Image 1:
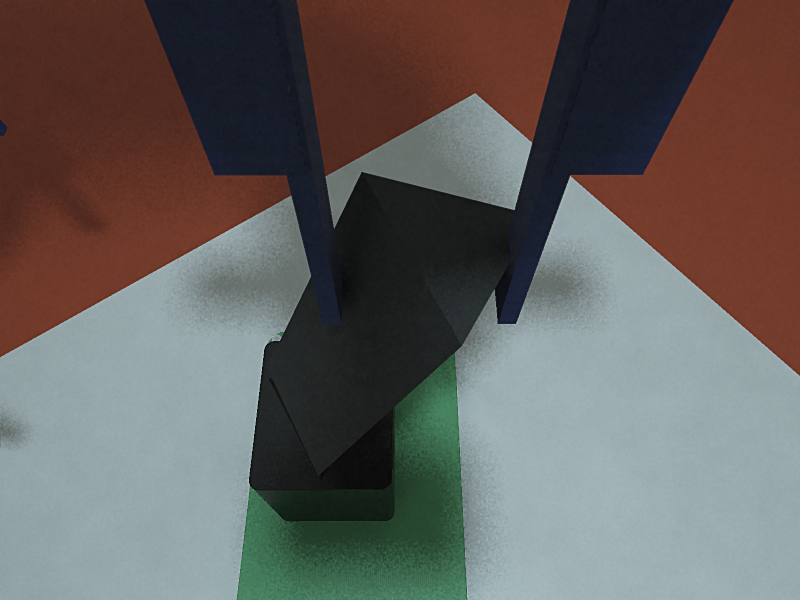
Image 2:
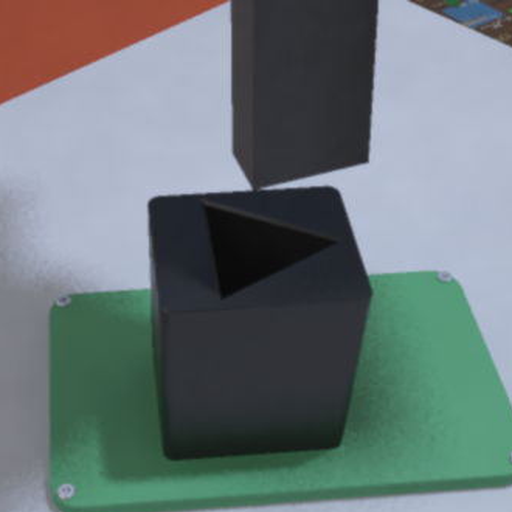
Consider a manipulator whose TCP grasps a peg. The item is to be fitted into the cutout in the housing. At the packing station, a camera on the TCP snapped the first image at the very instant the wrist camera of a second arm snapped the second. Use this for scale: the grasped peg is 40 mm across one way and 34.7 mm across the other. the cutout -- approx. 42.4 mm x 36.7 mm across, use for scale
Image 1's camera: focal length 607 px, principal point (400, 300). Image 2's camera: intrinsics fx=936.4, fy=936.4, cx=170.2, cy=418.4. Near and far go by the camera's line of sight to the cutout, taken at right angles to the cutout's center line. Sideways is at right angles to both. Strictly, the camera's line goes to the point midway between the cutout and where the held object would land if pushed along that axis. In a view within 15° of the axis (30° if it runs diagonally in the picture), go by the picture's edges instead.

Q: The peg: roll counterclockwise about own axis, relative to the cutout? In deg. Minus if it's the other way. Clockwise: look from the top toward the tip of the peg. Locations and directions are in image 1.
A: 0
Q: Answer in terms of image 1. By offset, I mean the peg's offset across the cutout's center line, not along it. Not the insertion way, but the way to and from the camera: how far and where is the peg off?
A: 7.2 mm too close to the camera
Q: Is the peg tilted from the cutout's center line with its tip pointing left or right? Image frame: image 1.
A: left
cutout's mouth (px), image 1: (324, 410)
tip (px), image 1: (322, 407)
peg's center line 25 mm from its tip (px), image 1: (343, 381)
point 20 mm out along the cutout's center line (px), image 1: (318, 391)
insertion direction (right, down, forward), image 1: [0.00, 0.49, 0.87]
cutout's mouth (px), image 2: (254, 244)
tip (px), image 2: (284, 168)
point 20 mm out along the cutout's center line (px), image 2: (259, 186)
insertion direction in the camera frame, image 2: [0.01, 0.64, 0.77]
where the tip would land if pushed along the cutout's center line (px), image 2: (277, 238)
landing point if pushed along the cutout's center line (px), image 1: (329, 428)
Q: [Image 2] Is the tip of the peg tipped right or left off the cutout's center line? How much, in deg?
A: 4° right
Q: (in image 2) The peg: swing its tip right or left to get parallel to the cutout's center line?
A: left
